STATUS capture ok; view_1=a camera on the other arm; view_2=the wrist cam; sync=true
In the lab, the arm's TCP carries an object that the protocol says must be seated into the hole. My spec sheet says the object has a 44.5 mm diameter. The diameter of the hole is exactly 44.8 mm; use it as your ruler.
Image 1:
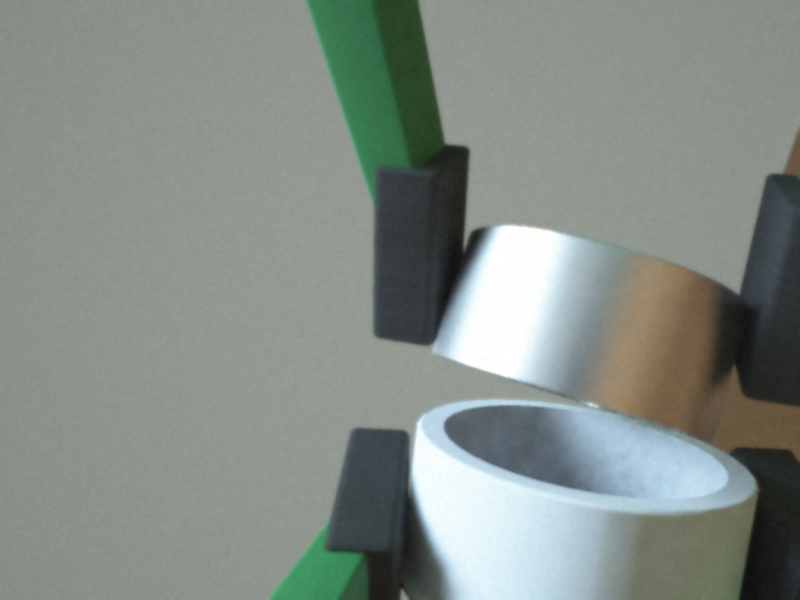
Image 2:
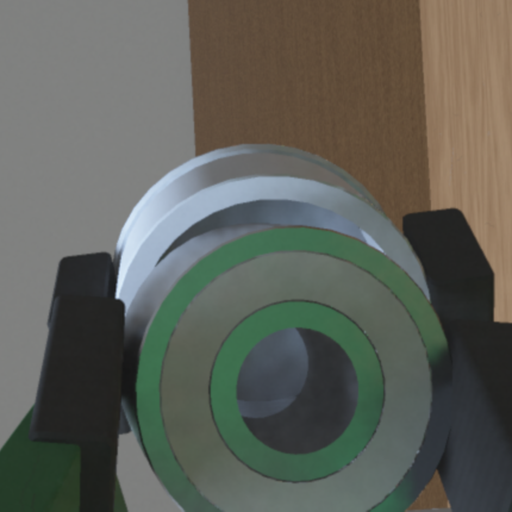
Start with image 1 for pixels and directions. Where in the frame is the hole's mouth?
[579, 443]
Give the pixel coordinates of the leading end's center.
[564, 396]
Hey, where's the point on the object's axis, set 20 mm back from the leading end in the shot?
[601, 277]
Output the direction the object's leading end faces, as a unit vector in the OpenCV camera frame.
[-0.31, 0.95, -0.07]
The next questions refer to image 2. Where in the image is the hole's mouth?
[271, 330]
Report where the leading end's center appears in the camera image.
[256, 363]
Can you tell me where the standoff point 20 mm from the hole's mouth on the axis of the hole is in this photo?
[290, 380]
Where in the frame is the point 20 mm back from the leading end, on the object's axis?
[296, 389]
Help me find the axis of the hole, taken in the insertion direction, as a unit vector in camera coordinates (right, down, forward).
[0.07, -0.17, 0.98]
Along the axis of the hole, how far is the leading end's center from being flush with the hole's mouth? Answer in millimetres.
8.0 mm
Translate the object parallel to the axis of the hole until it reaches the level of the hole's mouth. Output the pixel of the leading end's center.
[250, 344]
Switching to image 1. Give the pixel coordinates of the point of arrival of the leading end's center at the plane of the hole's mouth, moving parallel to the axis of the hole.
[557, 444]
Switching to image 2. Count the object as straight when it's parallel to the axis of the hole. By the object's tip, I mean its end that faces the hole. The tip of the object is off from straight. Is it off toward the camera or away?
away
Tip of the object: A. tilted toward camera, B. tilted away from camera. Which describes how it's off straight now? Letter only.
B
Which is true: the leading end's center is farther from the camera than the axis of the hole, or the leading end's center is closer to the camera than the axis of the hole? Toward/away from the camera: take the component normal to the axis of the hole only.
Farther
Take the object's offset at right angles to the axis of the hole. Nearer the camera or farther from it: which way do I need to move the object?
Nearer the camera.
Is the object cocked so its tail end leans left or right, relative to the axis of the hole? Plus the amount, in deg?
Right, 12°
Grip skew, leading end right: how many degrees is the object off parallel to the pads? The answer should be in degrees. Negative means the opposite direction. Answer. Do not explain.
-8
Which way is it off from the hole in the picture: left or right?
Left
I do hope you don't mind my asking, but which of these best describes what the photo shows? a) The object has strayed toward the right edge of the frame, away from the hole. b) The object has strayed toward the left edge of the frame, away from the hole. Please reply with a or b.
b
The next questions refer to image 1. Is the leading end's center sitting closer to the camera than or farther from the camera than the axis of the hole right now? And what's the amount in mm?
Closer, 2.7 mm
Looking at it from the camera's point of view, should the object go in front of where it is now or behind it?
behind
